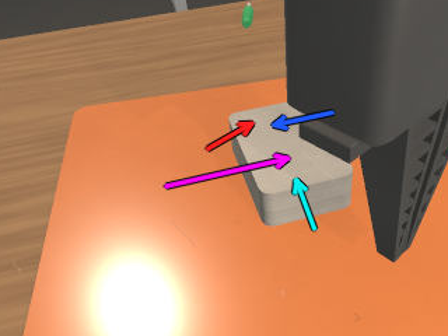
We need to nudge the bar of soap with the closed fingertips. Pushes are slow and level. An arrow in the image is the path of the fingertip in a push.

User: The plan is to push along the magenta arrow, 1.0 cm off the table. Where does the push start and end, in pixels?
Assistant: From (166, 186) to (287, 158)

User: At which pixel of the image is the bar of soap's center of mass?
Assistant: (286, 157)

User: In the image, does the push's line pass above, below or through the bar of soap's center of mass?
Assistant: Through it

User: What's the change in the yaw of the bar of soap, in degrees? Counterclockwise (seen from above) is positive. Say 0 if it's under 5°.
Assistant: 0
